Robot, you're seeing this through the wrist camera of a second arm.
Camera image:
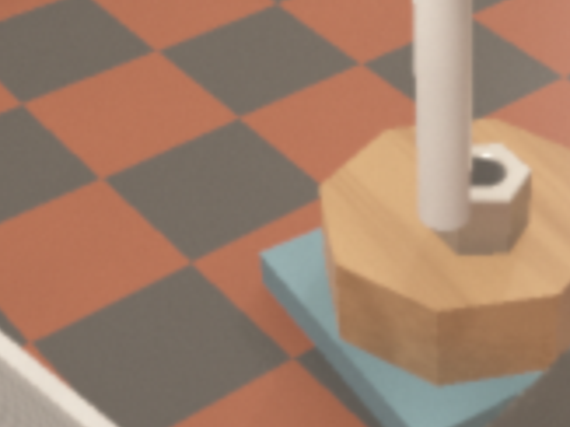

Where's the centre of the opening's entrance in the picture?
(481, 170)
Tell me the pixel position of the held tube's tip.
(444, 213)
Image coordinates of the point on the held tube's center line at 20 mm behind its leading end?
(444, 118)
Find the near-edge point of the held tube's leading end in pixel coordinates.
(444, 230)
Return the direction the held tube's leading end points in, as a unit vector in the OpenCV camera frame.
[-0.05, 0.73, 0.68]
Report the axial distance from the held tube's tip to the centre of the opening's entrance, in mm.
4.2
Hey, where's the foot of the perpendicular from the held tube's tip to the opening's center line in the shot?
(481, 152)
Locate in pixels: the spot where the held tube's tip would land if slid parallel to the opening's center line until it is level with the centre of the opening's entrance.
(444, 232)
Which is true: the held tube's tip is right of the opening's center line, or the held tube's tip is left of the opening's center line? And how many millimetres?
6.2 mm left
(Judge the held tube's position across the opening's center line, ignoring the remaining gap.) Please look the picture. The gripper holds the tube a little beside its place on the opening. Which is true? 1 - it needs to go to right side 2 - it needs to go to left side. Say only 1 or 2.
1
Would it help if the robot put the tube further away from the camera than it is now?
Yes
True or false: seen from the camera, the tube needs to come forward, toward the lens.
False
